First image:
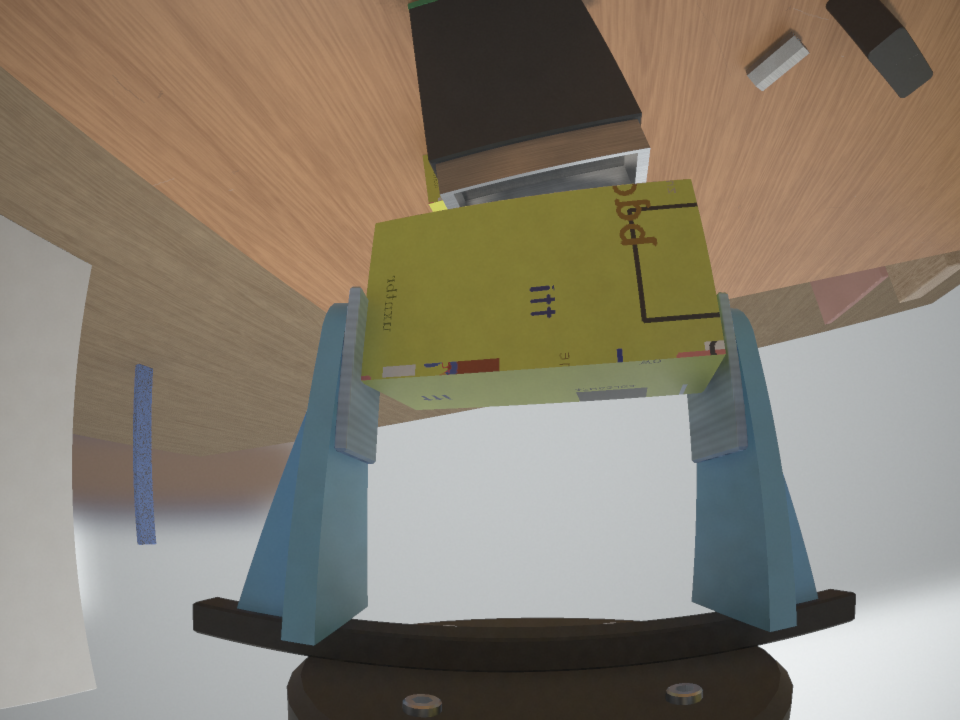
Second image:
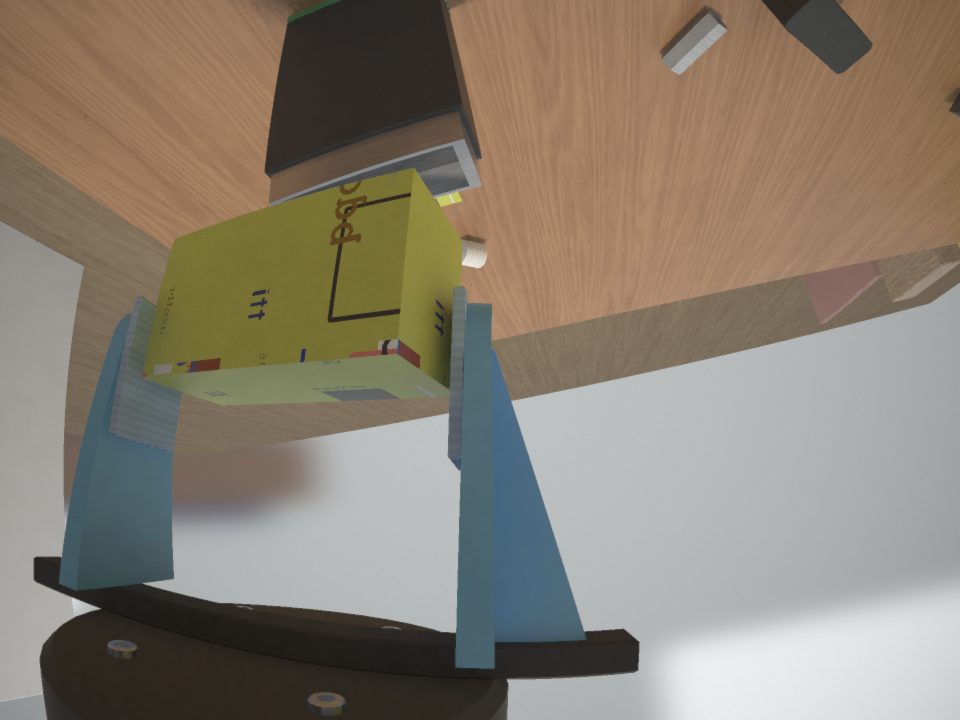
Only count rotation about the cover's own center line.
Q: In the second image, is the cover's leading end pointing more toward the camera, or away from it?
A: Away

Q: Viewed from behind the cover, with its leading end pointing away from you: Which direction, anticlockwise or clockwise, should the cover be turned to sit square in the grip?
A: Clockwise

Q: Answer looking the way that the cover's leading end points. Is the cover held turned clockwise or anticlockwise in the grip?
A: Anticlockwise

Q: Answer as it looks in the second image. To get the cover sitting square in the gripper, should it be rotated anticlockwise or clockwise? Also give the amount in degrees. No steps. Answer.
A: 15.7° clockwise

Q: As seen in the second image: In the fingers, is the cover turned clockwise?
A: No
